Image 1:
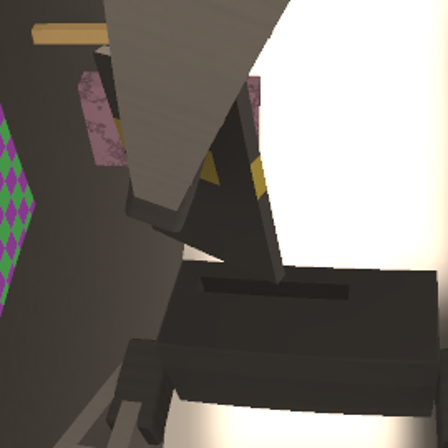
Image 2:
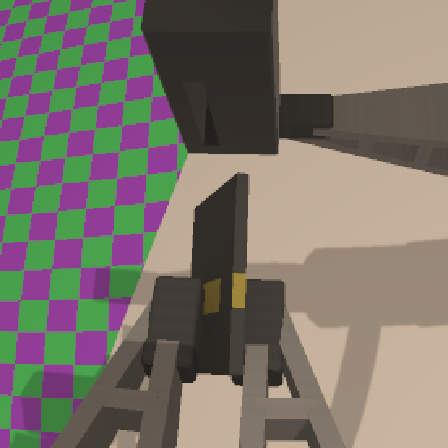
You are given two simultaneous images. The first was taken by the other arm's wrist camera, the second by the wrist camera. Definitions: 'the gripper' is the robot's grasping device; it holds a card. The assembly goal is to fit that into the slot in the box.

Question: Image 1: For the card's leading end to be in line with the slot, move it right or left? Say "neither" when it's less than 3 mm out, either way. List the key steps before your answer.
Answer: Leading end at [215, 251], slot at [271, 288]
Gap along the axis ≈ 11.4 mm
Pushed straight in, it lands at [227, 299]
Its miss has a component of 45.1 px left
Scale that way ≈ 6.15 px/mm
Offset = 45.1 / 6.15 = 7.3 mm
So: Right

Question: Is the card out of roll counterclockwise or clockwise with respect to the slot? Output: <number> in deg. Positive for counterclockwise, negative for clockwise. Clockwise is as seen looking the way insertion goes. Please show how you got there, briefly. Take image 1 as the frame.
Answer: Across its leading end, its midline runs from [210, 256] to [219, 247]
Matched to the slot, that would run from [213, 257] to [216, 246]
So it's rolled about 25° clockwise
So: -25

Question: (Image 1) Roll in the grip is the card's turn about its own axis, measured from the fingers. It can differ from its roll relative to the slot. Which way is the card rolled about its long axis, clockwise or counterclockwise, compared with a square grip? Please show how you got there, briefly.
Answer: Across its leading end, its midline runs from [210, 256] to [219, 247]
Square in the fingers, that would run from [213, 257] to [216, 246]
So it's rolled about 25° clockwise
So: Clockwise

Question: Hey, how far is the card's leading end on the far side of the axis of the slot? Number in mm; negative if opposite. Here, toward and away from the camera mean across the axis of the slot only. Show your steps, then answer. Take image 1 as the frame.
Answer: Image 1: leading end at [215, 251], slot at [271, 288]
Image 2: leading end at [219, 192], slot at [203, 117]
Let g be the gap along the axis, d the offset away from image 1's camera, and s the offset to the right in image 1
s ≈ -7.3 mm
In image 1 it looks 6.8 mm out along the axis: 0.64 g + 0.77 d + 0.04 s = 6.8
In image 2 it looks 3.9 mm across the axis (right is positive): -0.87 d - 0.5 s = 3.9
Solving: g = 11.4 mm, d = -0.3 mm
So: -0.3
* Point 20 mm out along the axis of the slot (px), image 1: [255, 198]
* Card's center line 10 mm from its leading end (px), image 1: [199, 202]
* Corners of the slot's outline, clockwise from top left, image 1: [200, 276], [349, 284], [347, 300], [195, 291]
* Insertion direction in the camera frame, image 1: [0.01, 0.78, 0.62]
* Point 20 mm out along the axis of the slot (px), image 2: [194, 227]
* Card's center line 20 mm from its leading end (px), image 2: [214, 304]
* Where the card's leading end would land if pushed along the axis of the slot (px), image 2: [223, 133]
